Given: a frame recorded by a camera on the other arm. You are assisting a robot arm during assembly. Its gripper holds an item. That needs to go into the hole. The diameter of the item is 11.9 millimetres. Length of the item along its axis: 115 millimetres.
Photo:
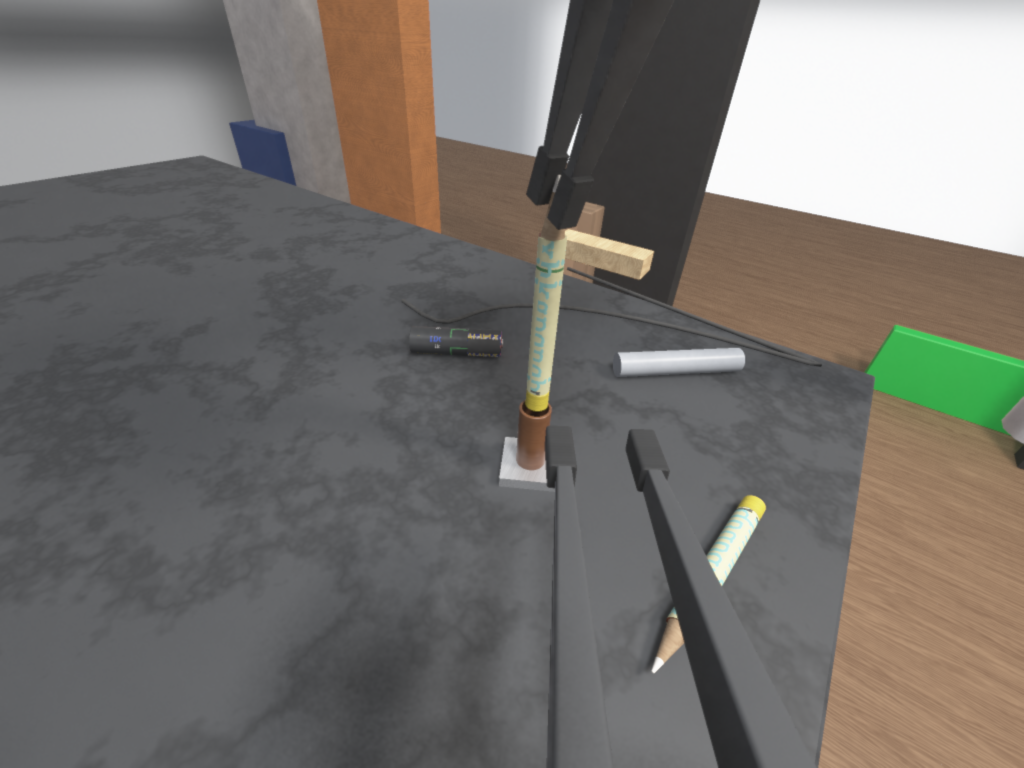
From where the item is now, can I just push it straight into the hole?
Yes. It's lined up and straight, so slide it straight in.
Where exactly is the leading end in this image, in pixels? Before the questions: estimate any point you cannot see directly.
(536, 405)
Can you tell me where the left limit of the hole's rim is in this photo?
(521, 406)
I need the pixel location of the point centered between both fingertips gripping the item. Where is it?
(550, 210)
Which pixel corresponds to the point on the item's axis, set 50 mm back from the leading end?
(544, 323)
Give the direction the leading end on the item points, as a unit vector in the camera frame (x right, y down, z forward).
[-0.04, 0.79, 0.61]
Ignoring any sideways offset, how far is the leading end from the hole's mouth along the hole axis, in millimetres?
2 mm
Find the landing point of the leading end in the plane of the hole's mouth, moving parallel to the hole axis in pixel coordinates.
(536, 407)
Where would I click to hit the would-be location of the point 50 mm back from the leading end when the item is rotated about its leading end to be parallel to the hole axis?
(544, 323)
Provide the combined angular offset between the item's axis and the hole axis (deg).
0°
